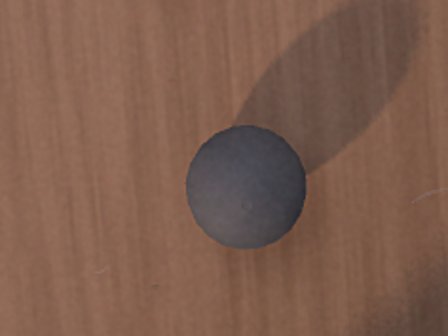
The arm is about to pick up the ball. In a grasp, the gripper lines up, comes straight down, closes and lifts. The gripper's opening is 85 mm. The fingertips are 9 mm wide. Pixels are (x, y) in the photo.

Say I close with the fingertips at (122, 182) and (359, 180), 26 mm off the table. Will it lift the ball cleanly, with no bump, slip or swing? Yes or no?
Yes
